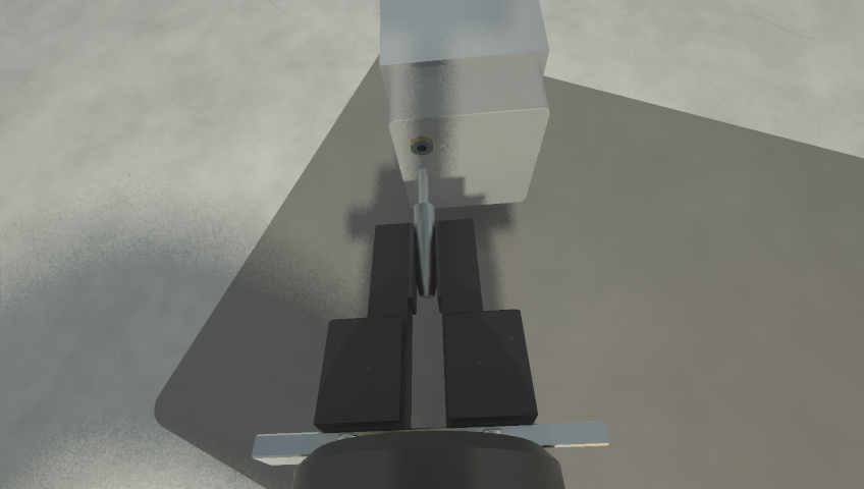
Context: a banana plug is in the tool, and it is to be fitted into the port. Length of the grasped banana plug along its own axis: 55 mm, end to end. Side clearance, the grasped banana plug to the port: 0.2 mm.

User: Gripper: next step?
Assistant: It's lined up and straight, so push it straight in.
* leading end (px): (422, 169)
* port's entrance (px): (421, 148)
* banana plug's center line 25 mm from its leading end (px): (424, 223)
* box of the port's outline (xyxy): [416, 145, 427, 151]
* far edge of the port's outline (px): (421, 151)
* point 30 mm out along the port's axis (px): (424, 210)
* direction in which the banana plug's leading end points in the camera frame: [-0.04, -0.92, 0.39]
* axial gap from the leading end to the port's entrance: 11.0 mm
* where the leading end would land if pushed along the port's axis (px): (421, 148)
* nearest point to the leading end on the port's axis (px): (422, 169)
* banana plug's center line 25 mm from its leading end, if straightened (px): (424, 223)
